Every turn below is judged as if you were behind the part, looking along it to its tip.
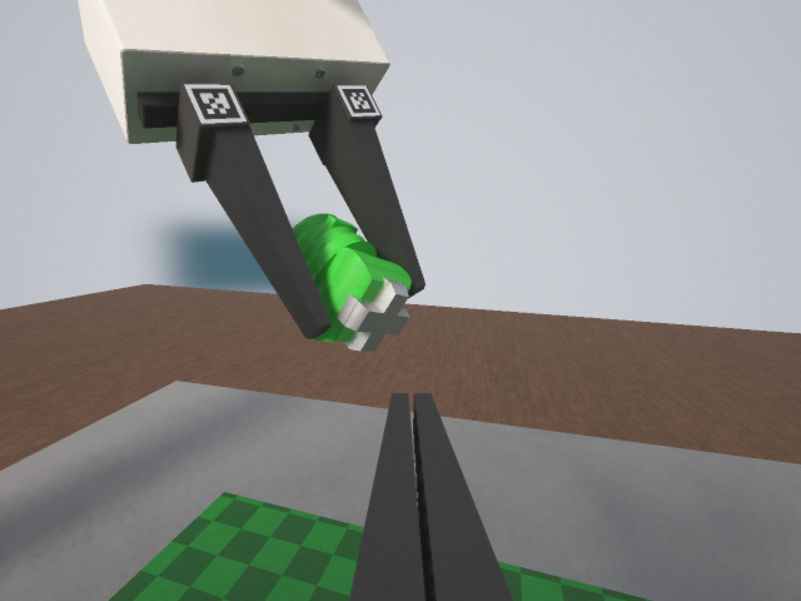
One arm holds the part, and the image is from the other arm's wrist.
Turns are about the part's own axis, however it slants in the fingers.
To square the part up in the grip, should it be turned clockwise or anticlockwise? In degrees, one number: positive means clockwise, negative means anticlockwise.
30
